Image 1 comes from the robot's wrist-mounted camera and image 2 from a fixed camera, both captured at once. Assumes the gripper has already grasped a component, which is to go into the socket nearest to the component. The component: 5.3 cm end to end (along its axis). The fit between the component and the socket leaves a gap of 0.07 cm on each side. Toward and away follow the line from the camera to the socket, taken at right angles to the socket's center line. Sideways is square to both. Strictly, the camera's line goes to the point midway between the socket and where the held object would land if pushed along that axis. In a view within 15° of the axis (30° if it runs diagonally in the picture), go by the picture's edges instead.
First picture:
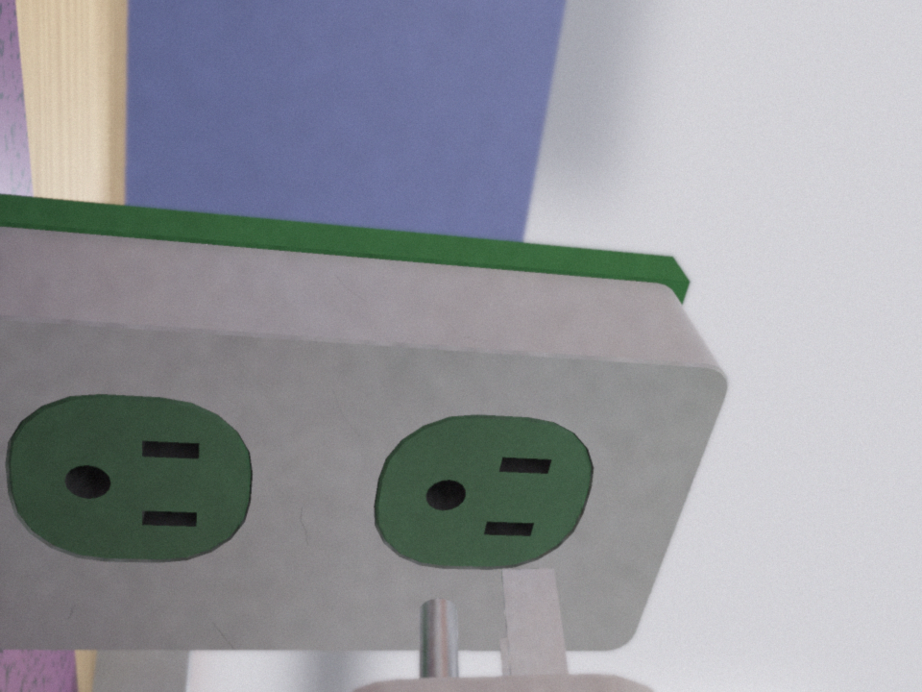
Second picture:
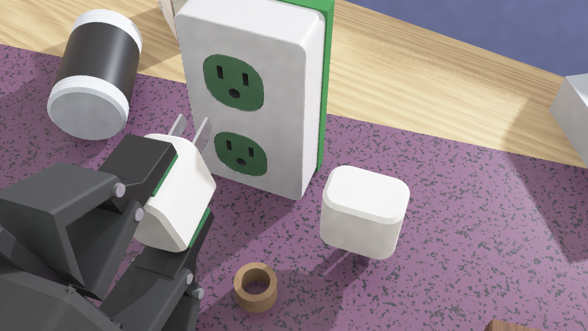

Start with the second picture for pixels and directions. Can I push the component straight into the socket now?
No. Tilt the component's rear end 5° left and 4° to the near side, pivoting on its leading end. Roll it 10° clockwise, as seen from its rear end. Shift the component 2 mm right and 6 mm to the near side. Then slide it straight in.
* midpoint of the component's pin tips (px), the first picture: (484, 606)
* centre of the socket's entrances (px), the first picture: (484, 496)
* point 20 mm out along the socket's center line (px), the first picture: (507, 597)
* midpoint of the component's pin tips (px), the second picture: (200, 127)
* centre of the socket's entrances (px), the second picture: (233, 84)
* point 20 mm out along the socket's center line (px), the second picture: (213, 113)
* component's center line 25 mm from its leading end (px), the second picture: (176, 172)
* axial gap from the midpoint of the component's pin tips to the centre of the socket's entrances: 26 mm
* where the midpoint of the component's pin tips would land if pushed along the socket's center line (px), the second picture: (225, 89)
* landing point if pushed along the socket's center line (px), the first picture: (457, 473)
